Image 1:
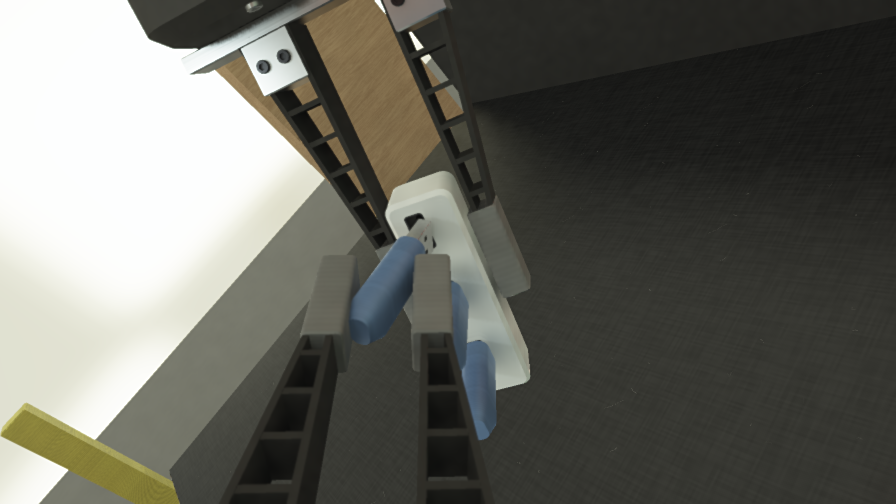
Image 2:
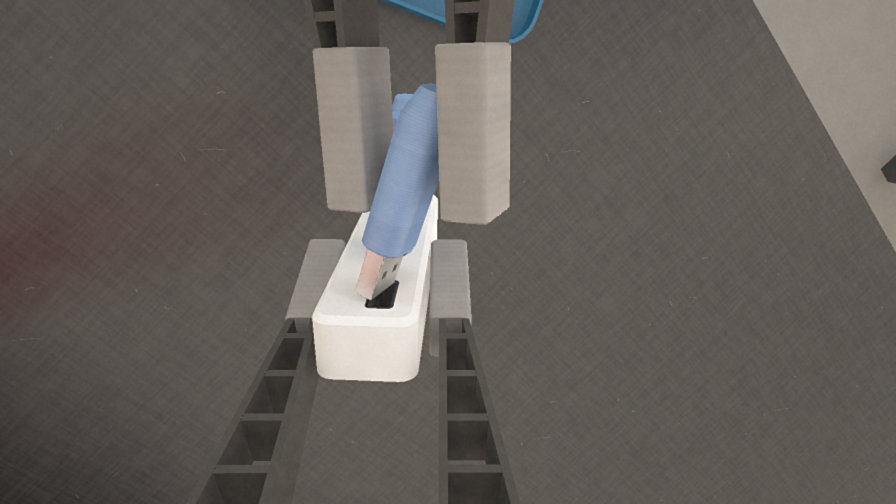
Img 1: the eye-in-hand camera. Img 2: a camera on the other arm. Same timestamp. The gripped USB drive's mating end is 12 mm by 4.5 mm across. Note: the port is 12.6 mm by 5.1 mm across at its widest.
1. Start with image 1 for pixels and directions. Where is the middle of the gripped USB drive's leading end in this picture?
[426, 234]
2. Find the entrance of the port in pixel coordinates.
[420, 232]
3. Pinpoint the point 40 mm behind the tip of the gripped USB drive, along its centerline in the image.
[372, 312]
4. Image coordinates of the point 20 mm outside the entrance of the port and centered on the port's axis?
[413, 264]
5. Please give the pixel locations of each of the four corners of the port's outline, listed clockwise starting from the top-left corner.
[405, 219], [420, 214], [435, 245], [420, 250]
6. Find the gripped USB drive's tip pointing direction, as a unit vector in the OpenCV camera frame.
[0.34, -0.56, 0.75]
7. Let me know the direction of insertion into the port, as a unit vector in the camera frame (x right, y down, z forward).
[0.06, -0.51, 0.86]
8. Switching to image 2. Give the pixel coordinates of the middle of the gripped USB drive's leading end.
[374, 287]
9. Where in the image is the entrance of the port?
[382, 293]
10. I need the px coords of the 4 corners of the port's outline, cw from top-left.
[375, 280], [396, 281], [390, 307], [367, 306]
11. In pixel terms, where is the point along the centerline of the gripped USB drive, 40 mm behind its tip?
[426, 127]
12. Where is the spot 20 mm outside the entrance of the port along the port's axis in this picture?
[380, 214]
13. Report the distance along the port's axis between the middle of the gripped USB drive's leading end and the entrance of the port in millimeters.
1.2 mm
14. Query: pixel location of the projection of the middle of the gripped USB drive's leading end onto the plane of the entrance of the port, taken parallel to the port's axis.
[375, 291]
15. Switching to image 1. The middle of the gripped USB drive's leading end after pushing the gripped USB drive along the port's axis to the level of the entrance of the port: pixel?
[426, 232]
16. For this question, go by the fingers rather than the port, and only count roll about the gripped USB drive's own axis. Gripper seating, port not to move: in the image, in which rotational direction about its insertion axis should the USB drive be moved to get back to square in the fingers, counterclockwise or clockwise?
Clockwise
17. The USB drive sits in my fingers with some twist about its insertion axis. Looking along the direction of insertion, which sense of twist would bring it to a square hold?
Clockwise
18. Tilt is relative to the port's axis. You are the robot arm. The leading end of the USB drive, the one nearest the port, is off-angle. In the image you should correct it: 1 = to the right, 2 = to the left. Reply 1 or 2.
2
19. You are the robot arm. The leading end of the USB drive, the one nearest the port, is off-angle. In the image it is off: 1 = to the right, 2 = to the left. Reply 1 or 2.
1
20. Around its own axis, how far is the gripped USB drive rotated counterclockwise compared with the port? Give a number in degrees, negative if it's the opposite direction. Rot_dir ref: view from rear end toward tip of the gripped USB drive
-21
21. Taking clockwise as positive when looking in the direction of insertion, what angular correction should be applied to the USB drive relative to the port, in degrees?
-21°
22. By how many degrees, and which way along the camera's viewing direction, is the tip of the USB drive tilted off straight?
9° toward the camera
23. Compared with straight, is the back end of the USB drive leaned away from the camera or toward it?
Away from the camera
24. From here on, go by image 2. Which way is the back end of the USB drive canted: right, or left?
It's canted right.
